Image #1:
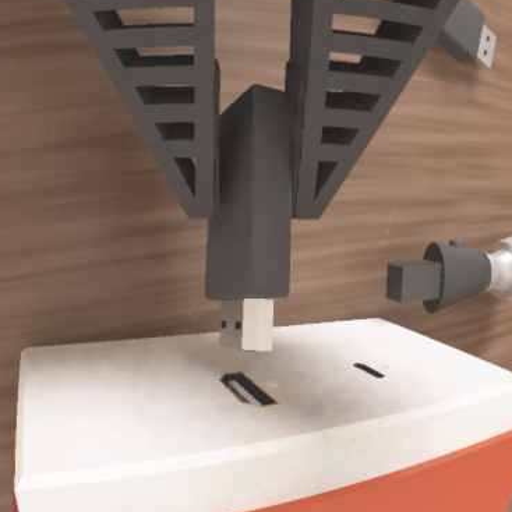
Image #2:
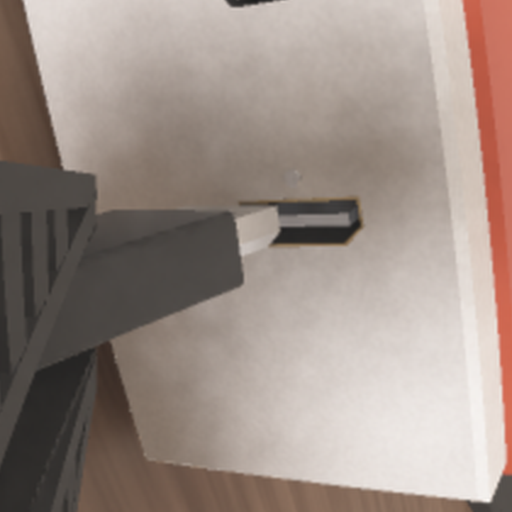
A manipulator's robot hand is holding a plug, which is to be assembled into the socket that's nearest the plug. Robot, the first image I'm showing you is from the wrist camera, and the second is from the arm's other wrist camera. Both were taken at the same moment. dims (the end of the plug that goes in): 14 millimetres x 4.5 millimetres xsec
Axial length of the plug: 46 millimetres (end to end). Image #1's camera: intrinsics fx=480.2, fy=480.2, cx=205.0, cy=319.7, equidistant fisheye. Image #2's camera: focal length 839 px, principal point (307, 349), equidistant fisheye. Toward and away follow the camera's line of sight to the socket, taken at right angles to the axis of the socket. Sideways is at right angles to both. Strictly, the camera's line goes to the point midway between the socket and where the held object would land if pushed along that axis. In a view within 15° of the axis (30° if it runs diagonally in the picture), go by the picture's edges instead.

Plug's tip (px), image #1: (241, 349)
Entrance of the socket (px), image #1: (244, 388)
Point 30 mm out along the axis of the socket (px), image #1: (251, 207)
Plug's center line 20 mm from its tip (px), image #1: (245, 237)
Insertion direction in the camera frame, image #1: [-0.02, 0.97, 0.26]
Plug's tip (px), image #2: (234, 225)
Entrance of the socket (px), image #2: (301, 222)
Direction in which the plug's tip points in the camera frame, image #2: [0.63, -0.33, 0.70]
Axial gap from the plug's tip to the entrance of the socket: 0.0050 m
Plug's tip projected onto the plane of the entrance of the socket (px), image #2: (254, 210)
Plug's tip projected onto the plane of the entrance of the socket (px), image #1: (240, 375)

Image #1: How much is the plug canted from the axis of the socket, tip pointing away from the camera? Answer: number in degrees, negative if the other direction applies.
-16

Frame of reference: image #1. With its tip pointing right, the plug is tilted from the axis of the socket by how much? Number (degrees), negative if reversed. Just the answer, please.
0

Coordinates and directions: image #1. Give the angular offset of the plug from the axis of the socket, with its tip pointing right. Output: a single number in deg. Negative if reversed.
0

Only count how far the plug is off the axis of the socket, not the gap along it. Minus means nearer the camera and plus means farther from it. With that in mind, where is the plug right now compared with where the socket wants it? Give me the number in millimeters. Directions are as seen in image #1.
+5.9 mm
